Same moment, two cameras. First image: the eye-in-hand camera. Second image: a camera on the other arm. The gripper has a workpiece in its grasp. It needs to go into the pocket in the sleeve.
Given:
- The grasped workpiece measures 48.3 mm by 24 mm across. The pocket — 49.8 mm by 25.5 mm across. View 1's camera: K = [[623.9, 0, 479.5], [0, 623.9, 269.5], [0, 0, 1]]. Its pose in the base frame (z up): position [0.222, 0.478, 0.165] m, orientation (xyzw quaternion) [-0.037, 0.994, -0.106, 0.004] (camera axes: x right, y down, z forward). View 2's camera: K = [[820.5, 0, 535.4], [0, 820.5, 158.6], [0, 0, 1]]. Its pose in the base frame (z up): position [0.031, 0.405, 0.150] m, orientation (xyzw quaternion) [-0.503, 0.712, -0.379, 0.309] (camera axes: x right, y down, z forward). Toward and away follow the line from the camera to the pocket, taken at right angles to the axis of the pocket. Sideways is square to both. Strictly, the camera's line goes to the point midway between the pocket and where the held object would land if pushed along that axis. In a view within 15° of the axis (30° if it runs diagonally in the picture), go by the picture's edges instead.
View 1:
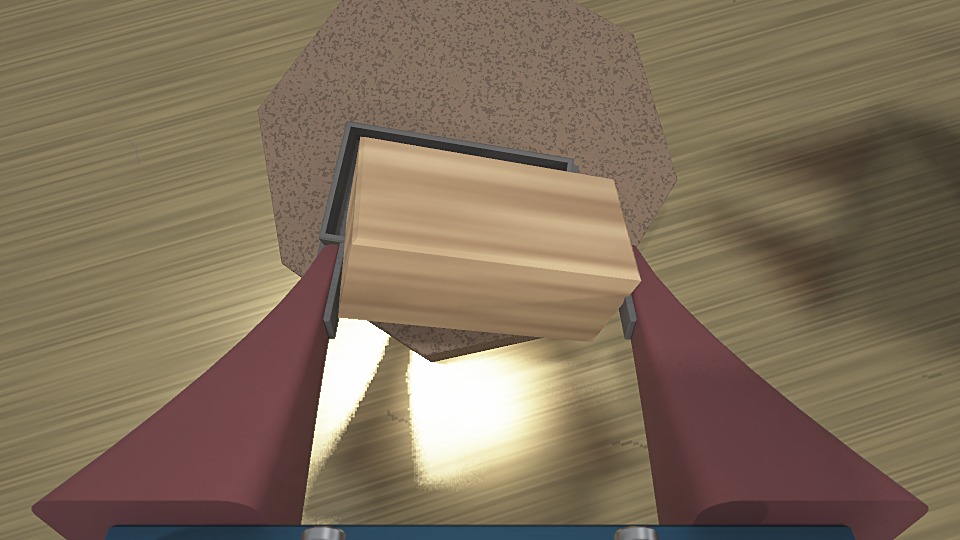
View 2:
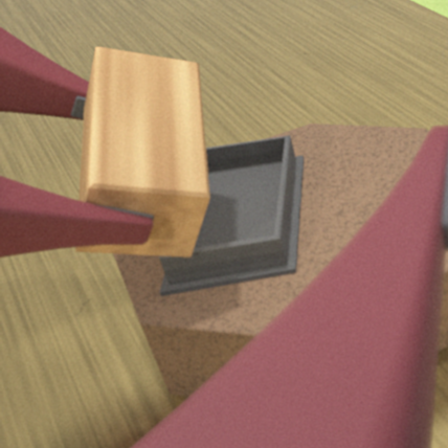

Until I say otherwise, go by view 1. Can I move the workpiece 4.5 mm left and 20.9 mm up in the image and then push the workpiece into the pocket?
Not yet. Swing the workpiece's back end 16 degrees left and 25 degrees down in the image, pivoting on its bottom. Twist it 10 degrees clockwise, as seen from its back end. Then make that move, and slide it straight in.

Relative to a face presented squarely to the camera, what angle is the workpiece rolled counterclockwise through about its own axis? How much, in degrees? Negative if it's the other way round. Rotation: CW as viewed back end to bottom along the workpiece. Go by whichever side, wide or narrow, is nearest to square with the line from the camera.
+22
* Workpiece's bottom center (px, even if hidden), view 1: (467, 280)
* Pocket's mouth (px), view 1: (448, 197)
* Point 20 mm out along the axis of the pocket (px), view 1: (442, 163)
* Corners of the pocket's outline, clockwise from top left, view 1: (350, 126), (568, 162), (550, 272), (325, 233)
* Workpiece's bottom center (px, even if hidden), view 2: (134, 181)
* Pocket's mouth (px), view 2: (231, 189)
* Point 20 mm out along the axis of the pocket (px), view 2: (211, 123)
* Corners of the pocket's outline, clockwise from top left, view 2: (195, 150), (285, 137), (274, 234), (165, 253)
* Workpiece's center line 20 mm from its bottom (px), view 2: (149, 122)
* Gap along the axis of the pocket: 11.3 mm
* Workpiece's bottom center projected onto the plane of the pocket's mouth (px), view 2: (148, 218)
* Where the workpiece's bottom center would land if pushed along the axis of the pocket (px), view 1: (468, 290)

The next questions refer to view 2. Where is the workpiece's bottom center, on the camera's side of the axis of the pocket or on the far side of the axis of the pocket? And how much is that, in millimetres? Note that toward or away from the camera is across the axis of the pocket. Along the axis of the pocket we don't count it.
Camera's side, 2.0 mm

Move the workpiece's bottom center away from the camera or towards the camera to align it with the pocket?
Away

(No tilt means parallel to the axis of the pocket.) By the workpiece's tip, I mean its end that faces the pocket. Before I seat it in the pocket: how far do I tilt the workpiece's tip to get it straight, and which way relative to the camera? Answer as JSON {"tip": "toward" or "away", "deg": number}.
{"tip": "toward", "deg": 20}

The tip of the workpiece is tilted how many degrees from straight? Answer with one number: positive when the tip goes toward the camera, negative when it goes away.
-20°

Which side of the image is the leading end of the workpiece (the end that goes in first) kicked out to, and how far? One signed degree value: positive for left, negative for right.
23°

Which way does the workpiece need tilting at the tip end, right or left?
Right
